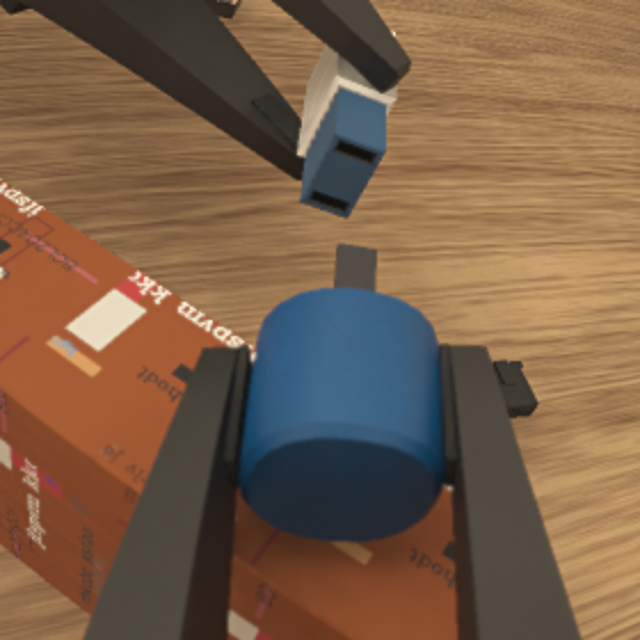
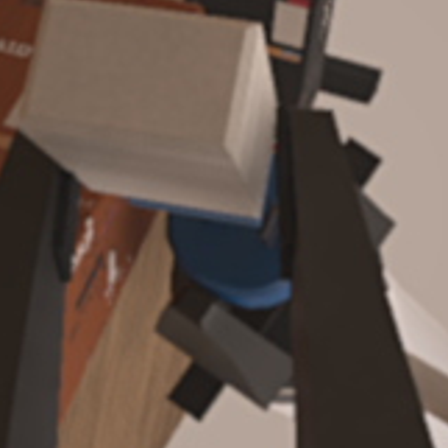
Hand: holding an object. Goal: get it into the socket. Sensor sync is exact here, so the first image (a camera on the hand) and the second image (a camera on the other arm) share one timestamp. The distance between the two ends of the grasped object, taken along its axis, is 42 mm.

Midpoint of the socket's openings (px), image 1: [341, 178]
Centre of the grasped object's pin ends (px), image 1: [349, 276]
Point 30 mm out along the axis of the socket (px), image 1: [335, 284]
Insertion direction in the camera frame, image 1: [-0.02, -0.78, 0.62]
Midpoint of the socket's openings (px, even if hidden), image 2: [202, 180]
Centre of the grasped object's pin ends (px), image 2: [234, 205]
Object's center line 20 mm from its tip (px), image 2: [242, 223]
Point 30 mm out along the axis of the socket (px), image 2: [224, 215]
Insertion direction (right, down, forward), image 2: [-0.06, -0.17, -0.98]
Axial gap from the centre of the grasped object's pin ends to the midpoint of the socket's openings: 29 mm
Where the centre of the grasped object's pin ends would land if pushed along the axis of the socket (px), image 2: [215, 169]
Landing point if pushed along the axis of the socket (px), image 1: [353, 175]

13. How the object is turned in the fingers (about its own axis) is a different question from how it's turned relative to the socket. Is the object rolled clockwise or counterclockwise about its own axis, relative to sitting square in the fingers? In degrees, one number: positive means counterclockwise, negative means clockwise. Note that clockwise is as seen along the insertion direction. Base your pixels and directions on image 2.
-12

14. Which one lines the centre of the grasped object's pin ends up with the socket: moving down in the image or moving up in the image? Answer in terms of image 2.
Down

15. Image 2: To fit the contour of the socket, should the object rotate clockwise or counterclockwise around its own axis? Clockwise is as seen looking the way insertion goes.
Clockwise

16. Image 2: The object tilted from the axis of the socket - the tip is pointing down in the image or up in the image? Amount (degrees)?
0°

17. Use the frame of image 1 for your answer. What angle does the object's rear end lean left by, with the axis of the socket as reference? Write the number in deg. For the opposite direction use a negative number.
0
